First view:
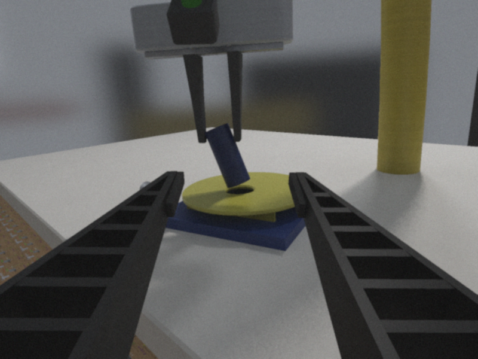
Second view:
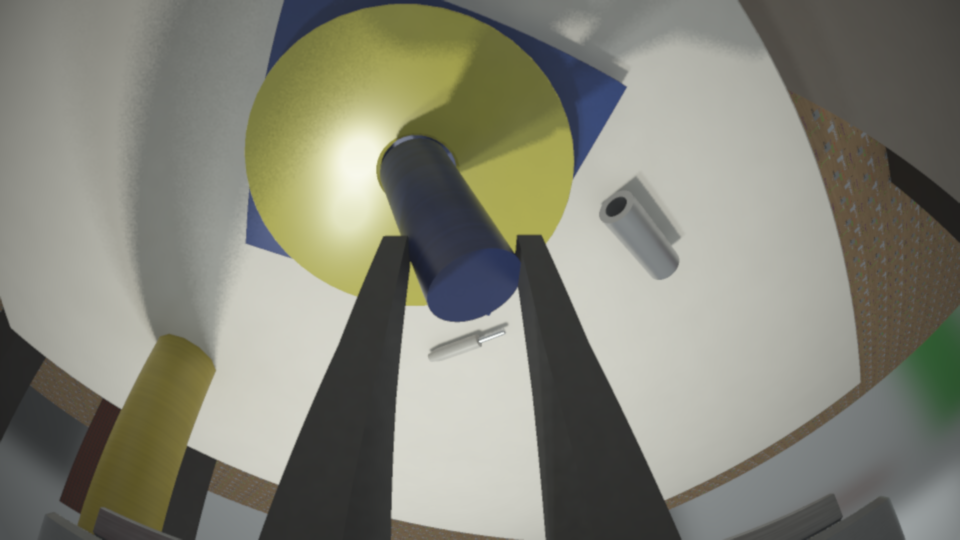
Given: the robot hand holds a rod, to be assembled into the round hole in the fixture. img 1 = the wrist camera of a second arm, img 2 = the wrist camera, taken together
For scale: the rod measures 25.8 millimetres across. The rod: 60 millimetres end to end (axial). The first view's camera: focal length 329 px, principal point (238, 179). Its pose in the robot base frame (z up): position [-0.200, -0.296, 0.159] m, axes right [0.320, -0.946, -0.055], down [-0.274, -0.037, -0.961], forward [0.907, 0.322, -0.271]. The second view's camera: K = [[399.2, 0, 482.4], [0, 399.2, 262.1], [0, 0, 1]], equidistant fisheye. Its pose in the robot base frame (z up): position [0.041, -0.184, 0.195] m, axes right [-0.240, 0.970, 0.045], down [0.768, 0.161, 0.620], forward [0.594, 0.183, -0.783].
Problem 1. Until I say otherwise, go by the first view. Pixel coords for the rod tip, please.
(238, 183)
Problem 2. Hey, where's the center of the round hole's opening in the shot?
(239, 189)
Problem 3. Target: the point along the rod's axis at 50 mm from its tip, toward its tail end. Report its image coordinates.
(220, 137)
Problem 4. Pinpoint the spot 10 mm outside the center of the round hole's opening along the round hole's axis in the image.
(239, 180)
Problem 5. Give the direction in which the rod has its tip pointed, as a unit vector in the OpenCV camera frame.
[0.38, 0.92, 0.12]
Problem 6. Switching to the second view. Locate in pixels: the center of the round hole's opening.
(417, 172)
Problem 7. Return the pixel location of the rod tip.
(415, 170)
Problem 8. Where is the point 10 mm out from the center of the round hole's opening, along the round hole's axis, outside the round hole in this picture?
(414, 184)
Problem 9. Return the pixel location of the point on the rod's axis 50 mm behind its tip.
(462, 261)
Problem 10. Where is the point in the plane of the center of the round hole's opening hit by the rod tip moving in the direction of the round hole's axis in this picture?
(417, 161)
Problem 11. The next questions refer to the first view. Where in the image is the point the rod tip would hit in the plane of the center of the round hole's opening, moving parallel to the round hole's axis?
(239, 190)
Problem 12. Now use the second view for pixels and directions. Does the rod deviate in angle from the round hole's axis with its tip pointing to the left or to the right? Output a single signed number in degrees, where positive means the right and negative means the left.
-21
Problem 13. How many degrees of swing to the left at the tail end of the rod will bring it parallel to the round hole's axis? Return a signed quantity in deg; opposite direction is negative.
21
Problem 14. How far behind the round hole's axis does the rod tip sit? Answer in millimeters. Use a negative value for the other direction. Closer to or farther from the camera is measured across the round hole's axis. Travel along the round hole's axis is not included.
-4.6
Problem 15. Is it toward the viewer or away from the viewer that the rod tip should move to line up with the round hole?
away
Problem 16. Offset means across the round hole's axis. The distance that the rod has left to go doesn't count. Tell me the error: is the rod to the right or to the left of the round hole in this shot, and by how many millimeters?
To the left, 1.1 millimeters
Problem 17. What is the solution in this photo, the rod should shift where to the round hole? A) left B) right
B
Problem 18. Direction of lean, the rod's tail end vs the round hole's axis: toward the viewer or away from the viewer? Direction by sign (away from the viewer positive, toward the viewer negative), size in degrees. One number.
0
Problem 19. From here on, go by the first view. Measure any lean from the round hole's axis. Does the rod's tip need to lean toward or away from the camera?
It needs to lean away from the camera.
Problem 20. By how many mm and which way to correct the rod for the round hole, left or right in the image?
0.7 mm right
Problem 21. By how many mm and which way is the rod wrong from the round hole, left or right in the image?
0.7 mm left
